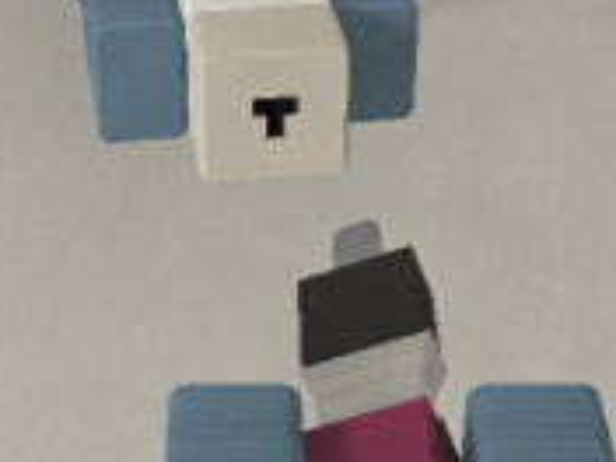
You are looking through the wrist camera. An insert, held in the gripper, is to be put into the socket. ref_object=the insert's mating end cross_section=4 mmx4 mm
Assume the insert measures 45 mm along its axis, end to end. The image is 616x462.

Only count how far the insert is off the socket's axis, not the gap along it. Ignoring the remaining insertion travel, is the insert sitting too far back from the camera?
No.

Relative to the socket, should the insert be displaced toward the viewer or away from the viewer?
Away from the viewer

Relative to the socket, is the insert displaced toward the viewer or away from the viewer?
Toward the viewer

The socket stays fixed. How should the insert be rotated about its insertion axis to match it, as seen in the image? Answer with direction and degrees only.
clockwise 21 degrees

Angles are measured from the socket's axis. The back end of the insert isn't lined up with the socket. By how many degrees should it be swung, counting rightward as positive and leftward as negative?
+8°

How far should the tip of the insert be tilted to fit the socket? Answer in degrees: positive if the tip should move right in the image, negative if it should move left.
-8°

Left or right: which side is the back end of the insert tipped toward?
Left

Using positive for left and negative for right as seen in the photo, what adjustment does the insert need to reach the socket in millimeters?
+4.1 mm

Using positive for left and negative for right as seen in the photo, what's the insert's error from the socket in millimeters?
-4.1 mm
